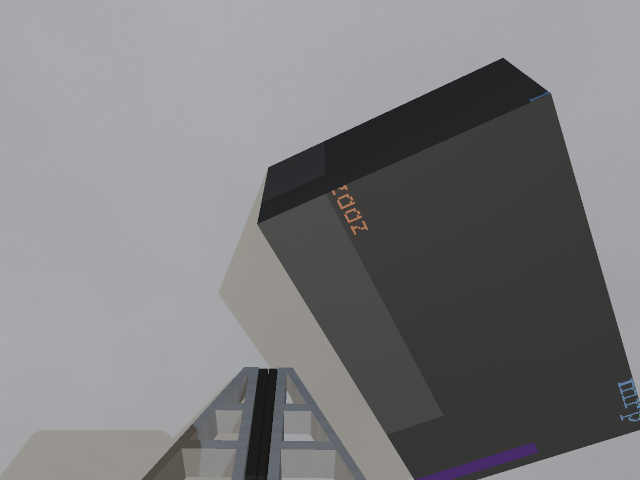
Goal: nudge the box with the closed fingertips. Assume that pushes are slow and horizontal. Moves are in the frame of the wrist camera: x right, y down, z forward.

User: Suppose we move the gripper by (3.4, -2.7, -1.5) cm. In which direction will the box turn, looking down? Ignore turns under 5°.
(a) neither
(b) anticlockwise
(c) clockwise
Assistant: c
